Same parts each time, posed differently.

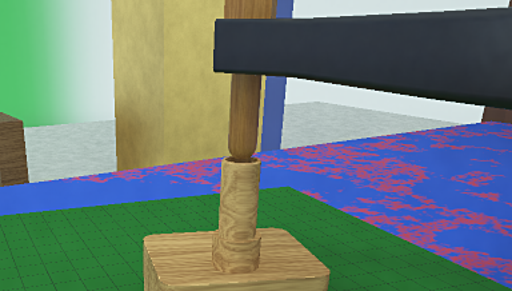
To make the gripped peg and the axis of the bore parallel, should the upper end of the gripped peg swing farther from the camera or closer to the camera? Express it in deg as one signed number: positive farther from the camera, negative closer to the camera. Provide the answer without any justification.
0
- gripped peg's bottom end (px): [241, 159]
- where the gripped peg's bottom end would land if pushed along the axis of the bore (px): [241, 159]
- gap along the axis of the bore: 0.0002 m

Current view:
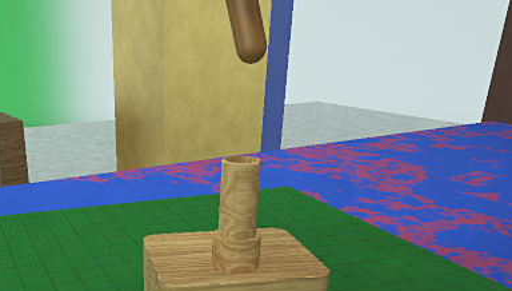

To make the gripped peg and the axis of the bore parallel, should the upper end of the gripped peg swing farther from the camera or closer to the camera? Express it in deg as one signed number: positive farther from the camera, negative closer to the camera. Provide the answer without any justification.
-11
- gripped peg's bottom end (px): [254, 62]
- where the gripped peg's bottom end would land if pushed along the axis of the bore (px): [248, 159]
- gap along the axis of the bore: 0.0300 m

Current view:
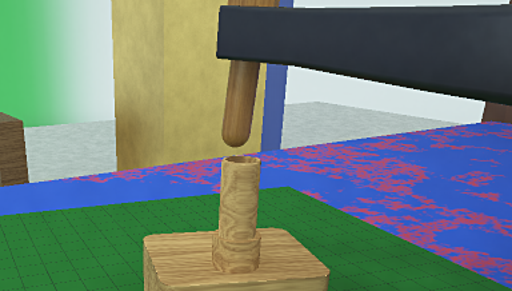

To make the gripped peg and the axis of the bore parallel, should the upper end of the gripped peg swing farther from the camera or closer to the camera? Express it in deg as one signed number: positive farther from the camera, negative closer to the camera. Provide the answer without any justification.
-4
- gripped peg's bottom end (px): [233, 147]
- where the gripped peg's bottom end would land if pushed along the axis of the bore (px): [233, 158]
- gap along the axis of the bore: 0.0037 m

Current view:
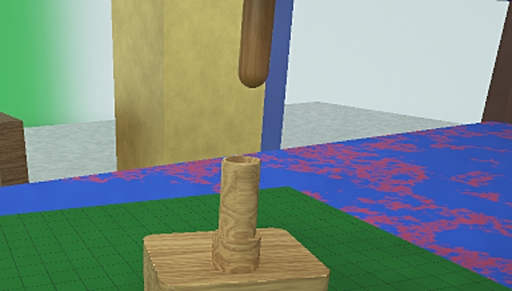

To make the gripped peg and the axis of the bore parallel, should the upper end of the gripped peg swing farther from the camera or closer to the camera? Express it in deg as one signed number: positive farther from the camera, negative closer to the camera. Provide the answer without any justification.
-2
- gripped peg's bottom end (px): [252, 87]
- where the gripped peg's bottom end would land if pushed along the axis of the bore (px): [247, 160]
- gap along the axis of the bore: 0.0228 m

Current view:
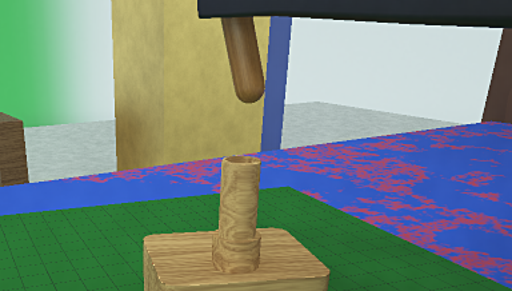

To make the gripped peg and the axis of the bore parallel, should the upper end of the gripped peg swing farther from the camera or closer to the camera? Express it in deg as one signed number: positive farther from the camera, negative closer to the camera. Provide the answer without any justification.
-8
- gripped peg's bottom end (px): [252, 102]
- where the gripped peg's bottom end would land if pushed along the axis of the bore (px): [248, 160]
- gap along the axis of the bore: 0.0183 m
